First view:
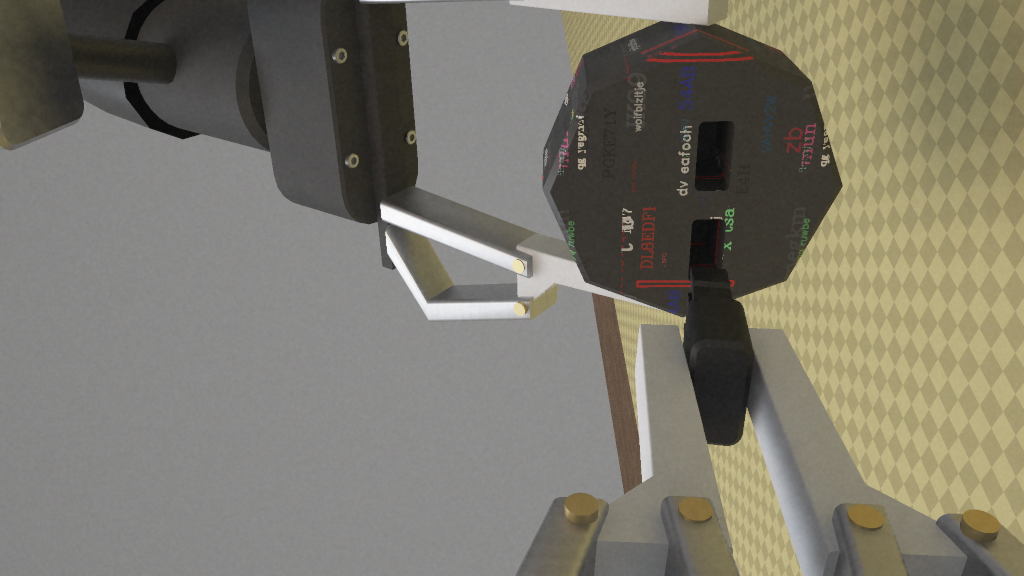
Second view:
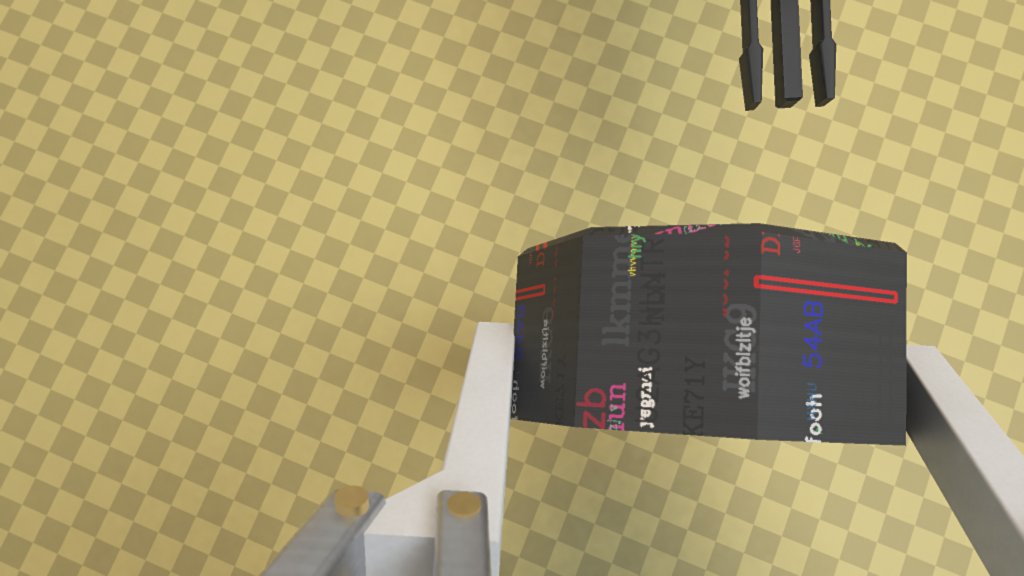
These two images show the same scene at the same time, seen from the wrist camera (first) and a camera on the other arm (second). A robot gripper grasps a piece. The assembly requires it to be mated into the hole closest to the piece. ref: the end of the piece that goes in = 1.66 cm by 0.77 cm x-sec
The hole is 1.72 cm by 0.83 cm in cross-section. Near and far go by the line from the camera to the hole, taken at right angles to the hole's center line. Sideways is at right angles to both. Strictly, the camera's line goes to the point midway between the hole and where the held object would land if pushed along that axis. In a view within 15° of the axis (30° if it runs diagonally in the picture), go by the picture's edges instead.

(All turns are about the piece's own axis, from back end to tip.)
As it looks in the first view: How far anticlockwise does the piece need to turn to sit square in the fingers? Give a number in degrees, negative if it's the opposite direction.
0.3
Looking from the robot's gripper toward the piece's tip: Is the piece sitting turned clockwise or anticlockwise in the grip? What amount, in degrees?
0.3° clockwise
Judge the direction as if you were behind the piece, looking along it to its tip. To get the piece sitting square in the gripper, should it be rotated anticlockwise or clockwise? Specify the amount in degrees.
0.3° anticlockwise
